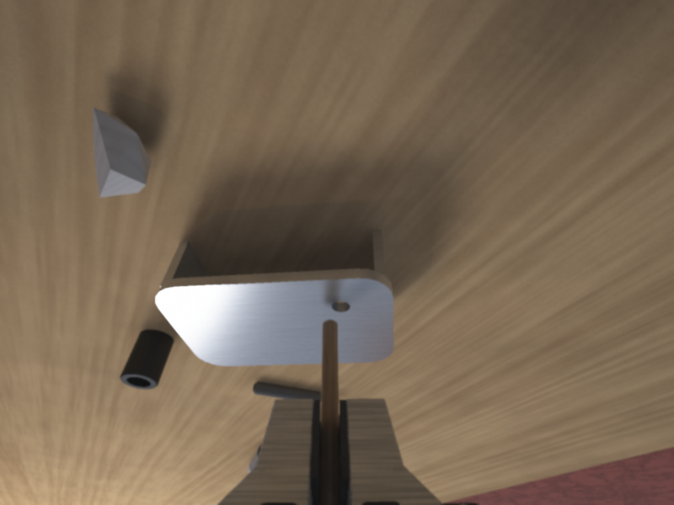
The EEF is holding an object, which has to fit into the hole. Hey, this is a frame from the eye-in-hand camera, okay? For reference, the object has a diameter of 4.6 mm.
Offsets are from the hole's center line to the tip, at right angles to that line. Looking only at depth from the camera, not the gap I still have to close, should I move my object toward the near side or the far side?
Toward the near side.
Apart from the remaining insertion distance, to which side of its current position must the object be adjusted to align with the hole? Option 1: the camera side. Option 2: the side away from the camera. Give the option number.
1
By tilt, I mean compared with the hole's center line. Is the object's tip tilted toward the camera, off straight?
Yes.
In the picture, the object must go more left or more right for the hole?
More right
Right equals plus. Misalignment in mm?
-3 mm
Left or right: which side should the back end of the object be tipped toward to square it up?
Left
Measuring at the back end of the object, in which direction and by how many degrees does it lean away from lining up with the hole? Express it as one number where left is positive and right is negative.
-2°
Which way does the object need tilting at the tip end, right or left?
Right
